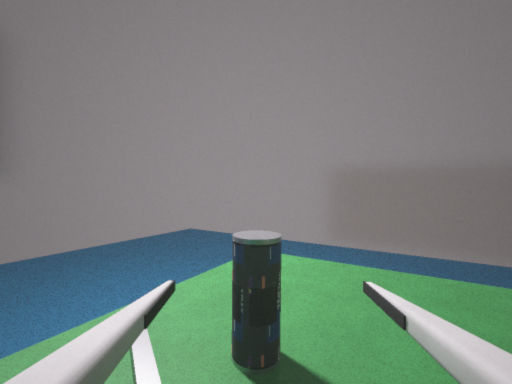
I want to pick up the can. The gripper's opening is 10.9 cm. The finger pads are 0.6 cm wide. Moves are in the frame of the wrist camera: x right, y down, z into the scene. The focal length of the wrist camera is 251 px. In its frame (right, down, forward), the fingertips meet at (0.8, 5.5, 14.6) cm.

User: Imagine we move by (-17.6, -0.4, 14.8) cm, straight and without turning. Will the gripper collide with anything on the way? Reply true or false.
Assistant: false
